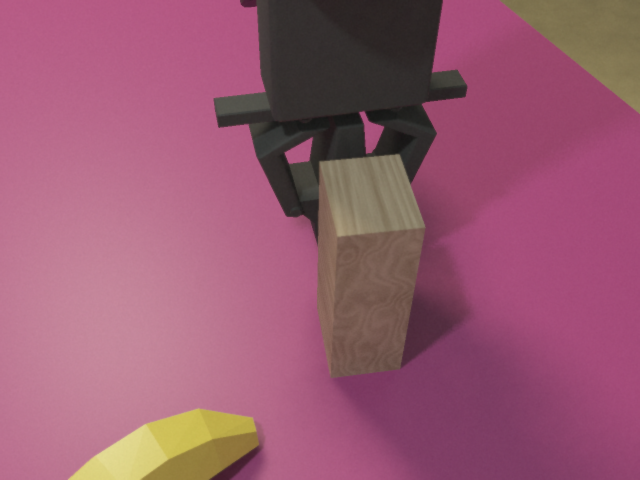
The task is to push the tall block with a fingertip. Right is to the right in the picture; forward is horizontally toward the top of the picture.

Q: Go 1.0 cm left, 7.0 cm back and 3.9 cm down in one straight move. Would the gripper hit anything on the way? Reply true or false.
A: true
